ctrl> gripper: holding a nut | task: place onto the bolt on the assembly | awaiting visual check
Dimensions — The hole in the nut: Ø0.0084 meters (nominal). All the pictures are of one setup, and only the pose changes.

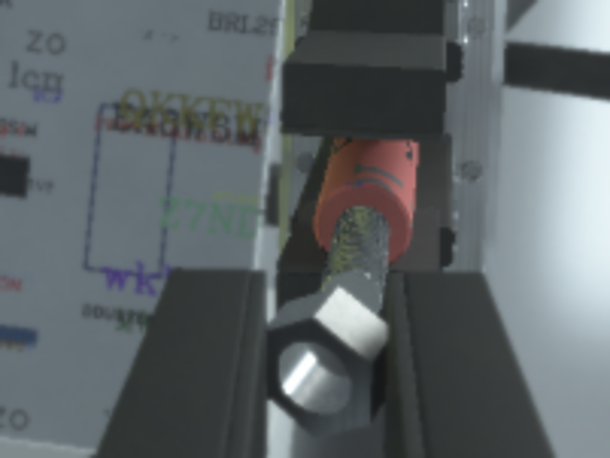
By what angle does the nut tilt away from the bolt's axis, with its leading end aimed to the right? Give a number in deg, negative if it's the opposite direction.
+17.3
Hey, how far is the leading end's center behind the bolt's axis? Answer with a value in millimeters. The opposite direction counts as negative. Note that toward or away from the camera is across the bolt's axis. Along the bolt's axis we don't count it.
-2.3
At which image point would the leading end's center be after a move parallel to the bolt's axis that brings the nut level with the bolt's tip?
(349, 282)

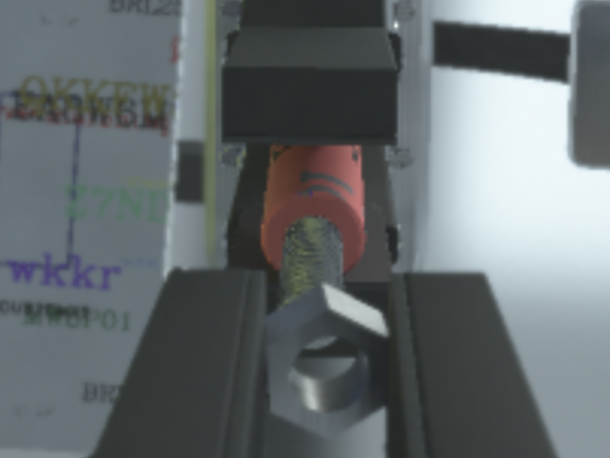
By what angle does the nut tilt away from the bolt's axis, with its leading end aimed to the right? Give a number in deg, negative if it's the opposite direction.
-7.0
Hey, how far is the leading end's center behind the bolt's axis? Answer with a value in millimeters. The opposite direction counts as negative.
0.0
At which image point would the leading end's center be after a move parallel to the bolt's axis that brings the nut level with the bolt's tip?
(322, 322)

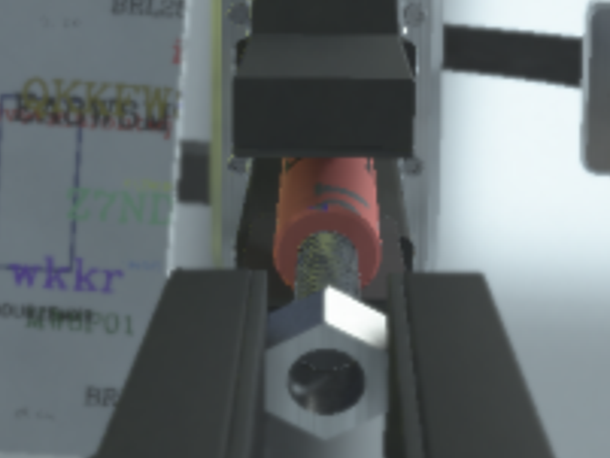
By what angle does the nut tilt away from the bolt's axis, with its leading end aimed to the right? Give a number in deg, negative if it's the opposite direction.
-0.1
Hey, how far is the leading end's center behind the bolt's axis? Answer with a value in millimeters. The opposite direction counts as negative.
-0.1
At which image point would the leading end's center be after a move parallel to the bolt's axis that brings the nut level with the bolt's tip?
(326, 341)

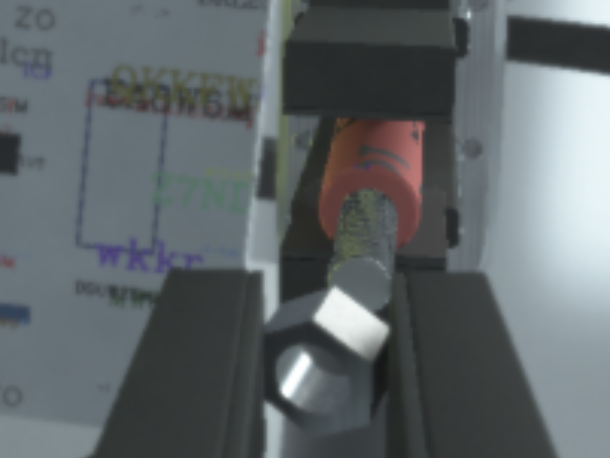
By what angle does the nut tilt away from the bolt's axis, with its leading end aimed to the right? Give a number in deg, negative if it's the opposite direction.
+13.9
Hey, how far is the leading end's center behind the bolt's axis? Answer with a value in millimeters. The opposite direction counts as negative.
+1.9
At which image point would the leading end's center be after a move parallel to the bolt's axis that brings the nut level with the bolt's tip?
(341, 298)

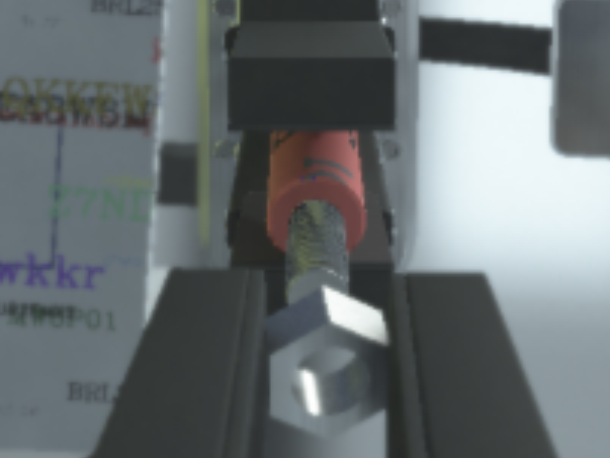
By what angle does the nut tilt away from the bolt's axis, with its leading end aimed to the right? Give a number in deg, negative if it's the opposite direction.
-6.4
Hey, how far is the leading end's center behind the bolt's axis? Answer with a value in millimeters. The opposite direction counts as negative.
-1.5
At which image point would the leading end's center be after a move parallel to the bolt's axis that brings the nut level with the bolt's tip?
(320, 287)

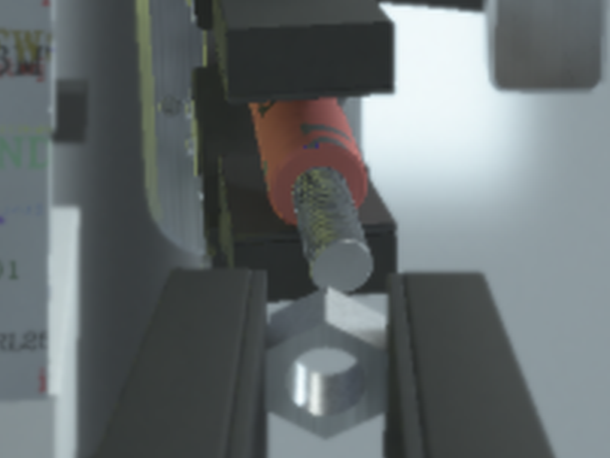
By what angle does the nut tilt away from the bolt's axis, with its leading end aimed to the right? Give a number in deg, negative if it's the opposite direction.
+8.3
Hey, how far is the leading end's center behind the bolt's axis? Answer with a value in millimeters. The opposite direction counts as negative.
+0.5
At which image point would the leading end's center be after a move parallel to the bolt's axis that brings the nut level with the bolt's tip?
(311, 280)

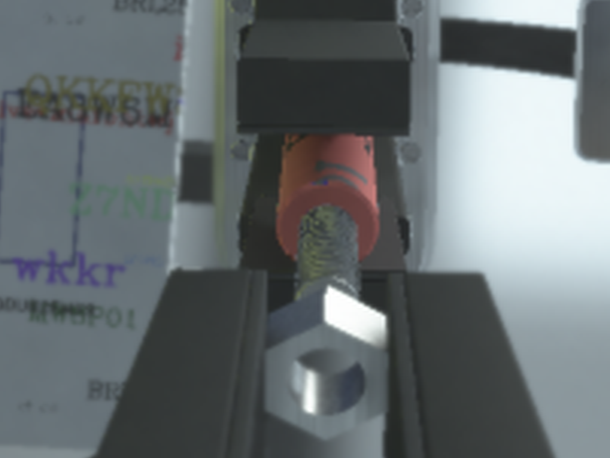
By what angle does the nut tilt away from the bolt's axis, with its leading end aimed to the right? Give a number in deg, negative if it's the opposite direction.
0.0
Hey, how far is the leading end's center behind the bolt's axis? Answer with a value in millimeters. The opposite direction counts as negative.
0.0
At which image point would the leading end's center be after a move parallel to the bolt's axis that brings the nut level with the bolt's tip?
(326, 307)
